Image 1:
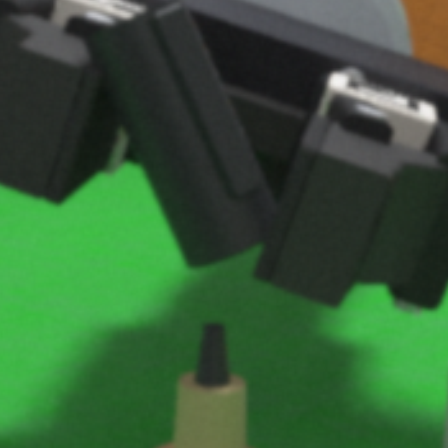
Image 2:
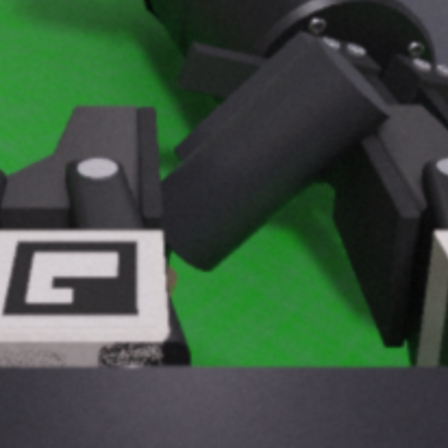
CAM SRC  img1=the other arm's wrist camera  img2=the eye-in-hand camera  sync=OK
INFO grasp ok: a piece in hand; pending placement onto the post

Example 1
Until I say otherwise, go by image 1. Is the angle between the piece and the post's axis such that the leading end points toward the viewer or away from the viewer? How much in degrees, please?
4 deg toward
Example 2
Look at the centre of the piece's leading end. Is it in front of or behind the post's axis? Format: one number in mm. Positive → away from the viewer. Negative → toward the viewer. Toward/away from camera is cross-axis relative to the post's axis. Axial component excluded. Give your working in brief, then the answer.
Image 1: leading end at (236, 246), post at (214, 326)
Image 2: leading end at (179, 232), post at (166, 232)
Let g be the gap along the axis, d the offset away from image 1's camera, and s the offset to the right in image 1
s ≈ 2.4 mm
In image 1 it looks 10.8 mm out along the axis: 0.96 g + 0.3 d = 10.8
In image 2 it looks 0.7 mm out along the axis: 0.87 g - 0.47 d - 0.16 s = 0.7
Solving: g = 7.6 mm, d = 11.7 mm
Answer: 11.7
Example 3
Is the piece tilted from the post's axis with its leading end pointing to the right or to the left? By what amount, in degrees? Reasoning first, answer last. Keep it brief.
Leading end at (236, 246)
30 mm back along its center line: (142, 42)
If it were straight, that would be at (245, 21)
The difference has a component of 102.3 px to the left
At about 7.71 px/mm, that's 102.3 / 7.71 = 13.3 mm
Its tail end leans asin(13.3 / 30) = 26° that way, so its leading end points to the right
Answer: 26 deg right
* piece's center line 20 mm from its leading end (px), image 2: (281, 141)
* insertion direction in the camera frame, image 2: [-0.29, 0.90, 0.33]
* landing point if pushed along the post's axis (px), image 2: (162, 275)
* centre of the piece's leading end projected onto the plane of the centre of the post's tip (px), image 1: (233, 301)
